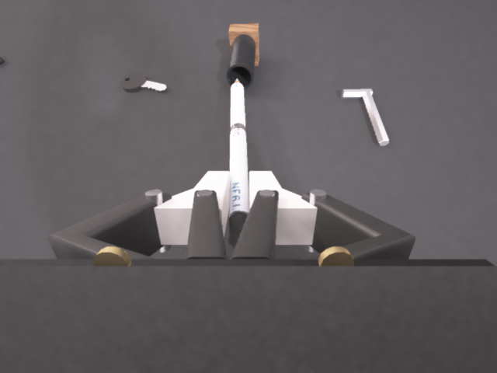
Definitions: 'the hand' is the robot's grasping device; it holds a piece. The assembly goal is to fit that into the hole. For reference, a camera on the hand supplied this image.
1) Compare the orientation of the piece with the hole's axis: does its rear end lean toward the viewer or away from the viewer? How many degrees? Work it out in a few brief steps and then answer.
Leading end at (237, 79)
50 mm back along its center line: (238, 126)
If it were straight, that would be at (228, 134)
The difference has a component of 9.0 px toward the viewer
At about 1.33 px/mm, that's 9.0 / 1.33 = 6.8 mm
Its rear end leans asin(6.8 / 50) = 8° that way, so its leading end points away from the viewer
Final answer: toward, 8°
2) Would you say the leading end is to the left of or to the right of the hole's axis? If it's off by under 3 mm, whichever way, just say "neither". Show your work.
Leading end at (237, 79), hole at (240, 77)
Gap along the axis ≈ 3.8 mm
Pushed straight in, it lands at (237, 76)
Its miss has a component of 2.5 px to the left
Scale that way ≈ 1.48 px/mm
Offset = 2.5 / 1.48 = 1.7 mm
Final answer: neither
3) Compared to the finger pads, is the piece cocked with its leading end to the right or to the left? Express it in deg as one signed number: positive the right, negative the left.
-2
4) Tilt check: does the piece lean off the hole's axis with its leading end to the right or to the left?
left
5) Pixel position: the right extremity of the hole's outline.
(250, 79)
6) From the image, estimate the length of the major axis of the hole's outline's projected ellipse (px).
23 px
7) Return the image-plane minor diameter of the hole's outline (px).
21 px
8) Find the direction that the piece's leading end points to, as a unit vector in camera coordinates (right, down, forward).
[-0.04, -0.79, 0.61]
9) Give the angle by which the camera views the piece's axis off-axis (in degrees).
26°
